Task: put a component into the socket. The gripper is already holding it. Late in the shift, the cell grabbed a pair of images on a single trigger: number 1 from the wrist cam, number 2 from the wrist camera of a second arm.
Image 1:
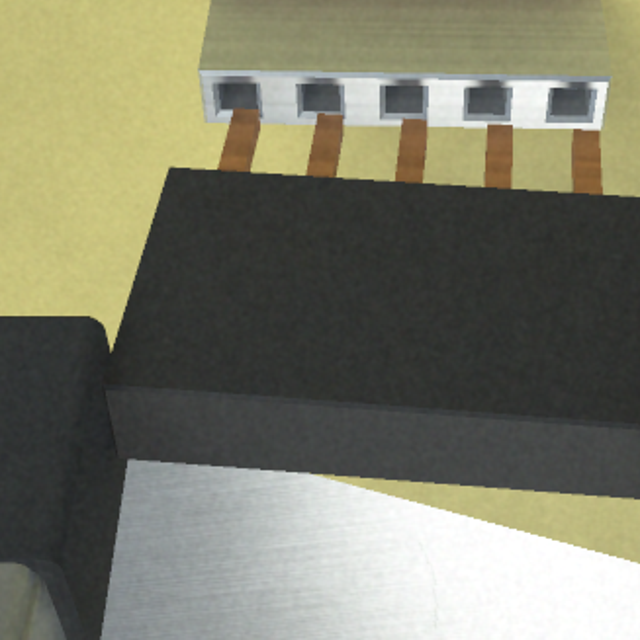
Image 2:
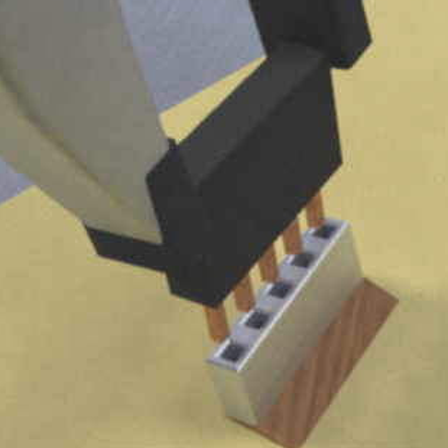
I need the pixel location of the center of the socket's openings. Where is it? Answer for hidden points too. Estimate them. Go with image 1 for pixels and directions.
(404, 103)
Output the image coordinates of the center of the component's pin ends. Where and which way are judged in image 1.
(414, 128)
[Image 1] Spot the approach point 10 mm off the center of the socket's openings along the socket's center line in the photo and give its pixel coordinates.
(402, 179)
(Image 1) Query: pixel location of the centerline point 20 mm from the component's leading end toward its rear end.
(397, 286)
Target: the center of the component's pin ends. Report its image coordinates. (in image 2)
(270, 278)
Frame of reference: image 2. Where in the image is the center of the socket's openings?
(279, 287)
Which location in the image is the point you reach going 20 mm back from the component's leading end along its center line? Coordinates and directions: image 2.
(254, 189)
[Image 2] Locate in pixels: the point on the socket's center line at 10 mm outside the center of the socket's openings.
(266, 246)
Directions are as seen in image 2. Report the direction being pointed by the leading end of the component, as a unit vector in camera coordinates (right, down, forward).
[0.14, 0.76, 0.63]
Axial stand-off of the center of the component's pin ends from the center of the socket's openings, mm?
3.1 mm
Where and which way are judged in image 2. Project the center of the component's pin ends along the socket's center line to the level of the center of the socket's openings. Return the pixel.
(274, 291)
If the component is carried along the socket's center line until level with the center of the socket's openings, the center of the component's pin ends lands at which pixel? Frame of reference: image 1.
(415, 105)
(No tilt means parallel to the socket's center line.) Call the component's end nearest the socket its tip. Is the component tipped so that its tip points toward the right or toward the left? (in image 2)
Its tip points toward the left.
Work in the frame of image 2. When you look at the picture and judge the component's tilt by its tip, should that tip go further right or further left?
The tip should go further right.
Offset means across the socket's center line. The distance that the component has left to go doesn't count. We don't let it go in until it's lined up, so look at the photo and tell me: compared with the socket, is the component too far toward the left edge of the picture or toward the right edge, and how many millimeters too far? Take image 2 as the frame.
Toward the left edge, 1.0 mm
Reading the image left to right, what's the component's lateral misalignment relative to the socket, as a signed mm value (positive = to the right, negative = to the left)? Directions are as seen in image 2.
-1.0 mm
